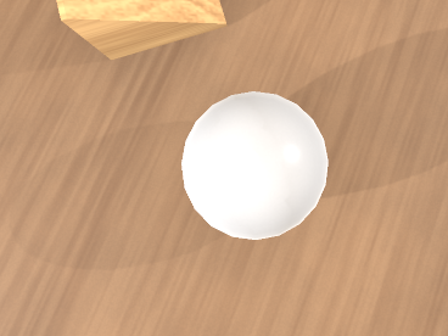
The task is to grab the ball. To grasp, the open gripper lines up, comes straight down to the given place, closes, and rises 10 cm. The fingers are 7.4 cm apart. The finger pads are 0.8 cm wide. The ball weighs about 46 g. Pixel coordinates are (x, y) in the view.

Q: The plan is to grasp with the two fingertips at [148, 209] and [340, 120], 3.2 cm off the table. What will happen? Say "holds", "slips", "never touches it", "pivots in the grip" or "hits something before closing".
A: holds
